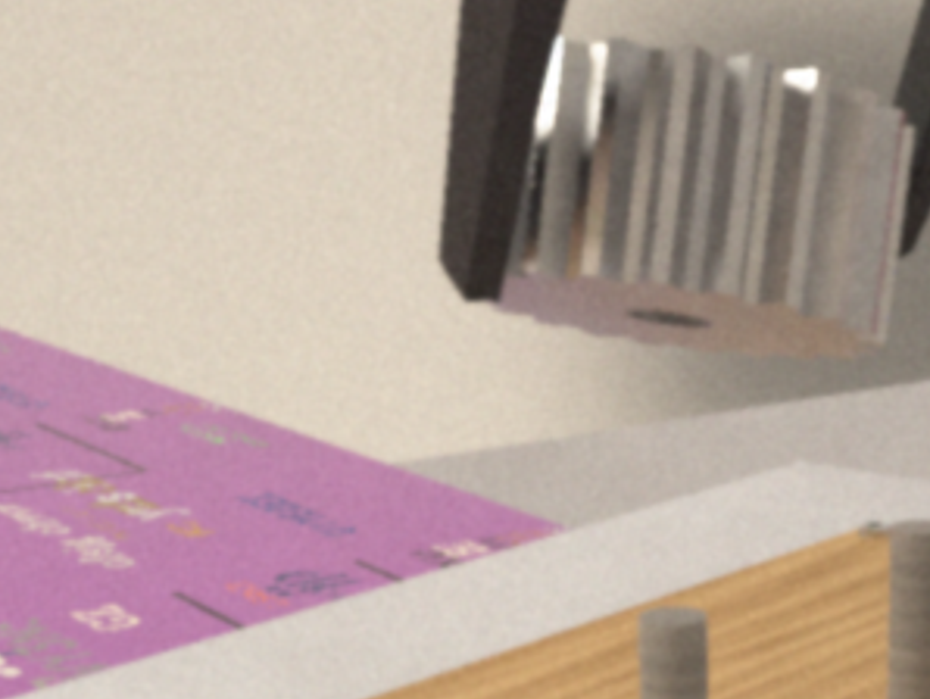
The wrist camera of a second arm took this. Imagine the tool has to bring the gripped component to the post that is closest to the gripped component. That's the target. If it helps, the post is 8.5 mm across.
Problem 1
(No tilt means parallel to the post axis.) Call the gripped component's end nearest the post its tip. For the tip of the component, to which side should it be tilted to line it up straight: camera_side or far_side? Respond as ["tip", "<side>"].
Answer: ["tip", "far_side"]
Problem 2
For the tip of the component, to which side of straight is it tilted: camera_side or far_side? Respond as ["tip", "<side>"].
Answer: ["tip", "camera_side"]
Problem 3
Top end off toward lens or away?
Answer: away
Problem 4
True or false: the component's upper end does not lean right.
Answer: false
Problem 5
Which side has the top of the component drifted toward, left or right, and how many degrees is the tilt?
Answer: Right, 8°
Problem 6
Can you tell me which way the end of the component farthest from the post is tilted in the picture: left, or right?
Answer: Right
